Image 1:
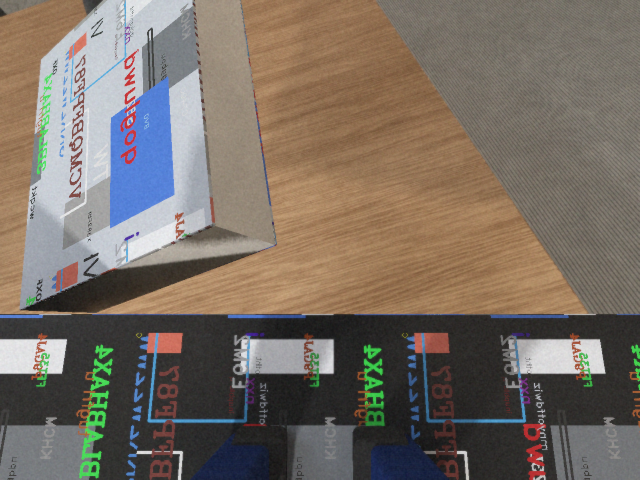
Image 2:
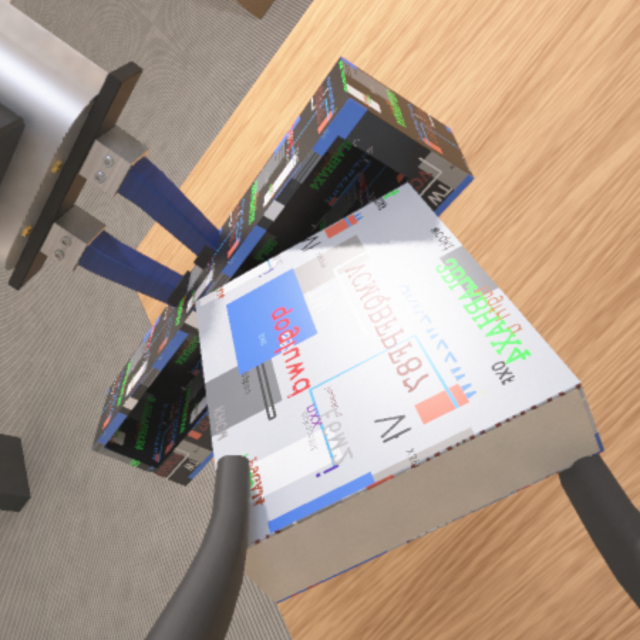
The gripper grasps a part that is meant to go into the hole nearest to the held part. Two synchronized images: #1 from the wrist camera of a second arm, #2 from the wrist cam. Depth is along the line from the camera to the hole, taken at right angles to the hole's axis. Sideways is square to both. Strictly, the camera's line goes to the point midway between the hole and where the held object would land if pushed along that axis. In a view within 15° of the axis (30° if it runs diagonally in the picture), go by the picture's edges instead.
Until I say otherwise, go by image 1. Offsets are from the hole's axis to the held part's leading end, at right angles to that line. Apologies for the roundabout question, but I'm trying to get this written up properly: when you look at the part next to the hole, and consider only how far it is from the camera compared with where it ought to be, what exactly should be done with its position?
Move it closer to the camera
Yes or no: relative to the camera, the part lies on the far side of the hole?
Yes
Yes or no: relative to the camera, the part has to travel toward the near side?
Yes
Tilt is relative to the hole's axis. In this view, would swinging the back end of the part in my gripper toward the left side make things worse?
Yes
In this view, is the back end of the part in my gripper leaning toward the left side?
Yes
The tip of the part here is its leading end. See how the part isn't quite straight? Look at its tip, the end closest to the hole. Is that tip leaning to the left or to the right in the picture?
Right
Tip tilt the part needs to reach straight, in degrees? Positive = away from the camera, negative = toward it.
+9.9°
